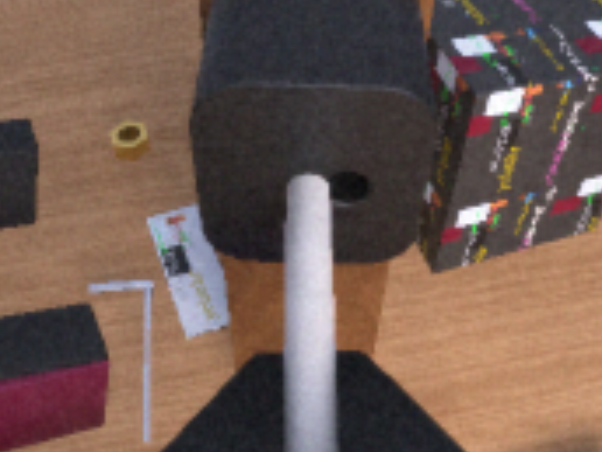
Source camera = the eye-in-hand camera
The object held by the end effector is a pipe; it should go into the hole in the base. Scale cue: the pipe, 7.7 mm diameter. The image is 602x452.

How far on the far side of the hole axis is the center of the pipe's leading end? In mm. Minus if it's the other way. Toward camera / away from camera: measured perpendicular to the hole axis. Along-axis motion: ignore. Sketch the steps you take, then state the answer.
Leading end at (308, 190), hole at (347, 189)
Gap along the axis ≈ 0.5 mm
Pushed straight in, it lands at (308, 188)
Its miss has a component of 0.9 px closer to the camera
Scale that way ≈ 3.74 px/mm
Offset = 0.9 / 3.74 = 0.2 mm
Answer: -0.2
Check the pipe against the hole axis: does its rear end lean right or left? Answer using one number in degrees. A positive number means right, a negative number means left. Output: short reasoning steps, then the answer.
Leading end at (308, 190)
50 mm back along its center line: (311, 433)
If it were straight, that would be at (303, 446)
The difference has a component of 8.0 px right
At about 6.97 px/mm, that's 8.0 / 6.97 = 1.1 mm
Its rear end leans asin(1.1 / 50) = 1° that way, so its leading end points left
Answer: 1
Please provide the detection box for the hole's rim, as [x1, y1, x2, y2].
[324, 173, 370, 204]
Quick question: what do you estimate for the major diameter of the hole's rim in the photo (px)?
46 px
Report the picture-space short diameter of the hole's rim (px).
31 px
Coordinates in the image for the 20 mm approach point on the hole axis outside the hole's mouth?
(348, 277)
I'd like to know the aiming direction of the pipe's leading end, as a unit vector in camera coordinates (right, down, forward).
[-0.03, -0.80, 0.60]
